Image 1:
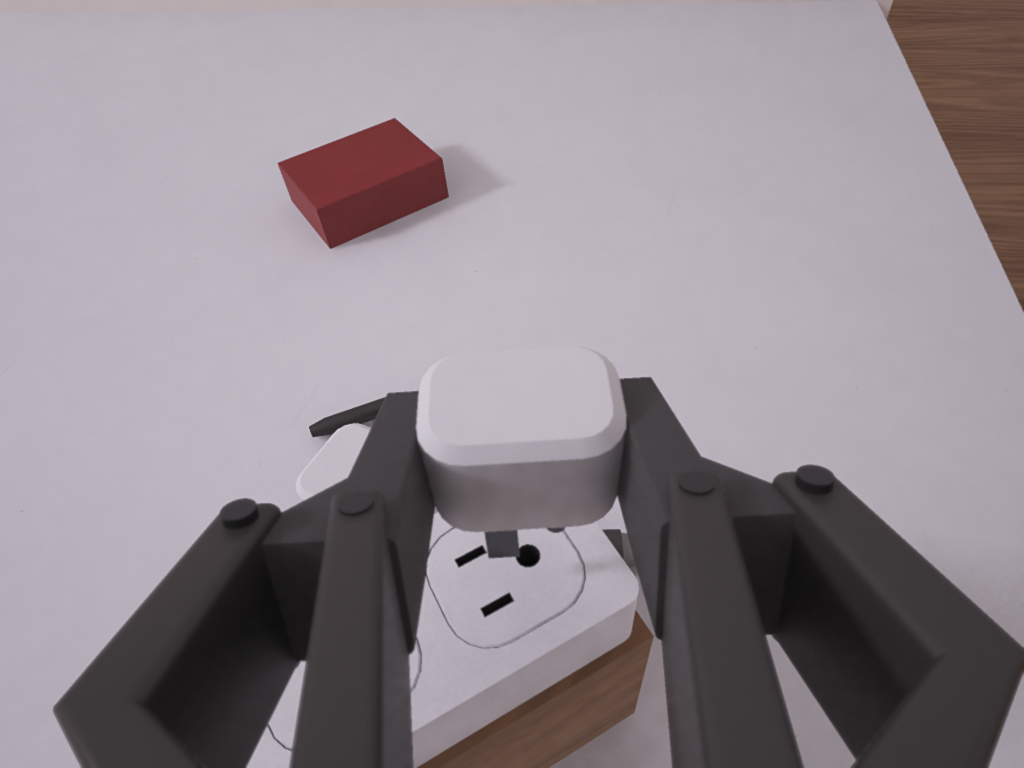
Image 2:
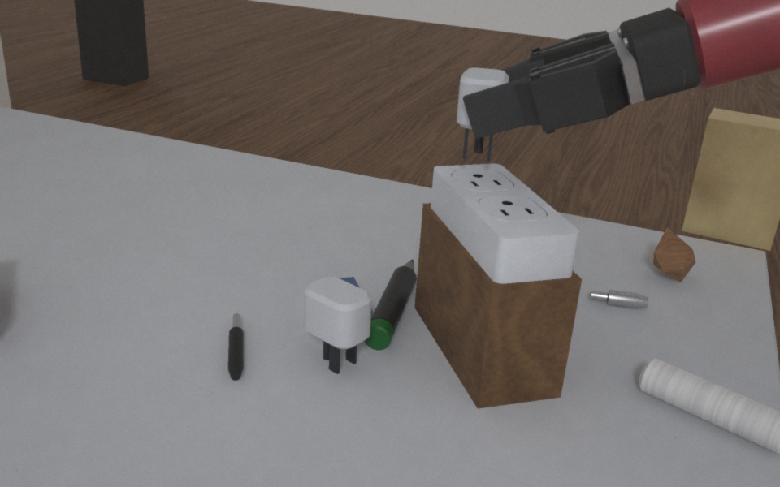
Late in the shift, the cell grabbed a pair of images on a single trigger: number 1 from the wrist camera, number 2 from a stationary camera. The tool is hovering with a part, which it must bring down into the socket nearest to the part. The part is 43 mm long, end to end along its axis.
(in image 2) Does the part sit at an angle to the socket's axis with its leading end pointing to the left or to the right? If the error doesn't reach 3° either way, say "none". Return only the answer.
none
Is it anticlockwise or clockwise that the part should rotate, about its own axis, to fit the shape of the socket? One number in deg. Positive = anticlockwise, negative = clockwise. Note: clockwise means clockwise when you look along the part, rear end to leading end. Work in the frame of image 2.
26
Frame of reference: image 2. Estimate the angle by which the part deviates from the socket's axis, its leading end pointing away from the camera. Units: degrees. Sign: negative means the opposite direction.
-1
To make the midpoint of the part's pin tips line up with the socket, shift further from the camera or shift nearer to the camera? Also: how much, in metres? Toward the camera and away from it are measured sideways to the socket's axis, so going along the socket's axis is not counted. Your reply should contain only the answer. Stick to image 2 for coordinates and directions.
Nearer, 0.0060 m
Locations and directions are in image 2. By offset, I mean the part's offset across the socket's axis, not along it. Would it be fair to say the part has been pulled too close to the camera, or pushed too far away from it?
pushed
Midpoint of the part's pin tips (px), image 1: x=527, y=525
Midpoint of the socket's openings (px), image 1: x=504, y=568
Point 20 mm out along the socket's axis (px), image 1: x=496, y=524
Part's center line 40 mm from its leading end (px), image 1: x=520, y=405
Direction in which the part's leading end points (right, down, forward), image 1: [0.05, 0.65, 0.76]
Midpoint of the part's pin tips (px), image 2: x=477, y=155
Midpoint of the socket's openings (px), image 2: x=482, y=179
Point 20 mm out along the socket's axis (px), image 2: x=486, y=143
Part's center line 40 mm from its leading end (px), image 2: x=484, y=80
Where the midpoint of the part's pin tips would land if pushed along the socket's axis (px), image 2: x=475, y=175
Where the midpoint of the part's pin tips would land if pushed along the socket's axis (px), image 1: x=530, y=549
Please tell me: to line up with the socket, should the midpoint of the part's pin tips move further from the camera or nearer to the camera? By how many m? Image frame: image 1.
Nearer, 0.0036 m
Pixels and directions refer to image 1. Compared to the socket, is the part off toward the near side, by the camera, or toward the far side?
Toward the far side, 3.6 mm.
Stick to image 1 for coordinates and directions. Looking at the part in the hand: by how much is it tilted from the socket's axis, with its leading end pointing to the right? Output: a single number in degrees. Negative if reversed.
-1
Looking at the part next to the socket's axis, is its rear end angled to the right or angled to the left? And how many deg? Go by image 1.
Right, 1°
